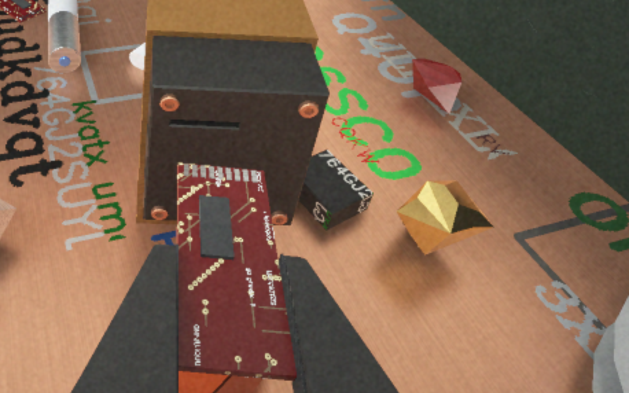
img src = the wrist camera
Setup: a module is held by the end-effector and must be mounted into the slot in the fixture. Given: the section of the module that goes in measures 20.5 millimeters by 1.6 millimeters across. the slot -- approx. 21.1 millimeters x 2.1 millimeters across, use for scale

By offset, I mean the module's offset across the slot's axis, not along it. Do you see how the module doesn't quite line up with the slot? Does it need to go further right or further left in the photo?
It needs to go further left.
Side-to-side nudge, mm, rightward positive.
-2.8 mm
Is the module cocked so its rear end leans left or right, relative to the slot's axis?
Left
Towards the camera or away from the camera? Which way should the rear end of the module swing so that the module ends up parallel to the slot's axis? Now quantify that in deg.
0°
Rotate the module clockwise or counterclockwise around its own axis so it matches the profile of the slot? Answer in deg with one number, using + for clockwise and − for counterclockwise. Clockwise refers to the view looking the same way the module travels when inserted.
-2
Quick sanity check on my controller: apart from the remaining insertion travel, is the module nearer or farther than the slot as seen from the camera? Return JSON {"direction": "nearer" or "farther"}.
{"direction": "nearer"}
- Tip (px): (220, 168)
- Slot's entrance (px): (205, 124)
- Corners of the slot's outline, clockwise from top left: (170, 120), (239, 123), (238, 128), (170, 125)
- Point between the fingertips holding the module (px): (227, 257)
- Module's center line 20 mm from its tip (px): (226, 241)
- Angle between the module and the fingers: 0°
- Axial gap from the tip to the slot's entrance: 34.2 mm
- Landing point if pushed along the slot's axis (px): (209, 77)
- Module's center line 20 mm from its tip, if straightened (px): (228, 242)
